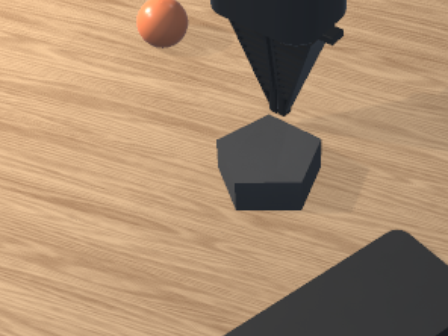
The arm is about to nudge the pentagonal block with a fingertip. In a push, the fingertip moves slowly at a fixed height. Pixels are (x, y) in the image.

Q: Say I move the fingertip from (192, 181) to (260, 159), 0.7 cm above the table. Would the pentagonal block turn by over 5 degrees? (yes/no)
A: yes
